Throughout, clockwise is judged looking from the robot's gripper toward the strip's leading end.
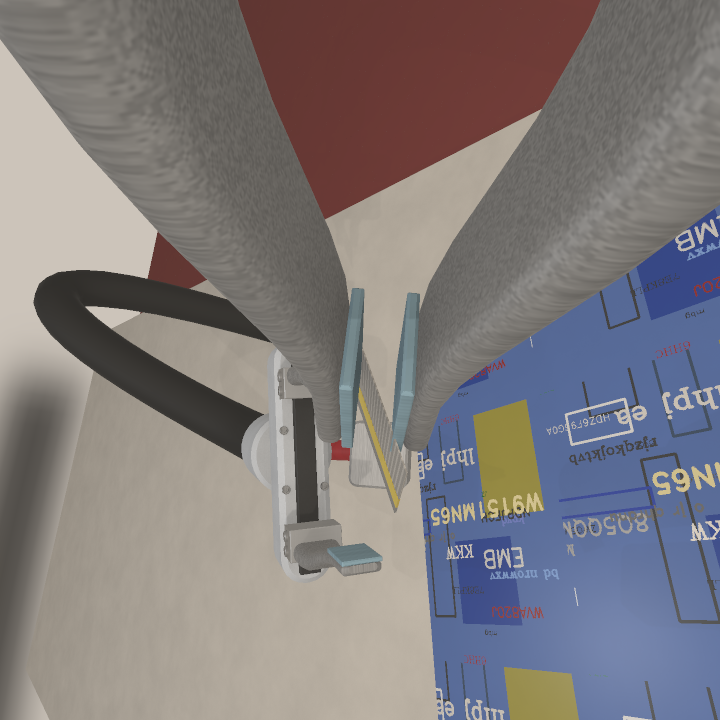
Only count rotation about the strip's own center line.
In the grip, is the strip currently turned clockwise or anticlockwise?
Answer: anticlockwise
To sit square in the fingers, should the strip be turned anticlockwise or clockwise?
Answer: clockwise
